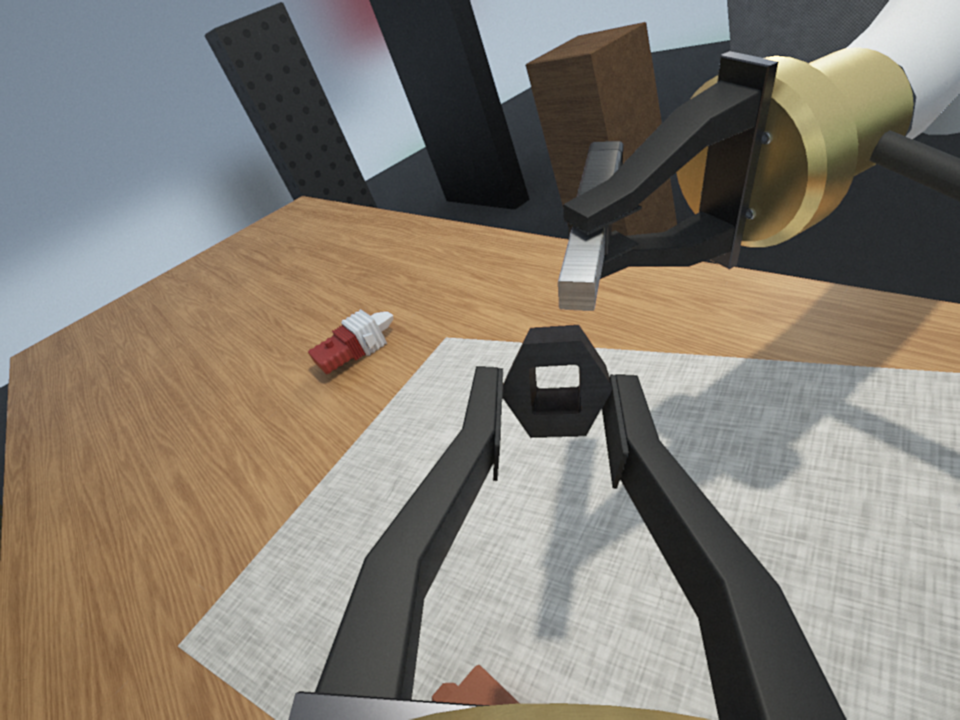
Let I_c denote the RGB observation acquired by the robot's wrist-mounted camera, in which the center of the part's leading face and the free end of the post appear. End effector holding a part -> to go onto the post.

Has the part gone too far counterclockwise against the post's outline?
Yes
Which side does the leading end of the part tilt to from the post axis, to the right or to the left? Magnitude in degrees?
2.0° left
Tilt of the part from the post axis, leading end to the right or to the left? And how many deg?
2.0° left
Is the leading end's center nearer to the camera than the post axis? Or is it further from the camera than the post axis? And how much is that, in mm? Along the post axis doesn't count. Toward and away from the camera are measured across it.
2.0 mm further
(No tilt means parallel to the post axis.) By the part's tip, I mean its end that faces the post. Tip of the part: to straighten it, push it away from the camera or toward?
Toward
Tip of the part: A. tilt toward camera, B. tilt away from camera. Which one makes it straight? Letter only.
A
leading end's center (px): [556, 366]
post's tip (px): [576, 296]
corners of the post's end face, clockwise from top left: [557, 280], [594, 282], [594, 311], [558, 309]
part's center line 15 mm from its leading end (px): [556, 378]
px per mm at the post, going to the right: 2.9
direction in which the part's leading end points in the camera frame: [0.15, -0.21, 0.97]
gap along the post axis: 33.9 mm
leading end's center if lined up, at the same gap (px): [561, 363]
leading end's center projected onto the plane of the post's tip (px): [571, 299]
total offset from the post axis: 2.4 mm
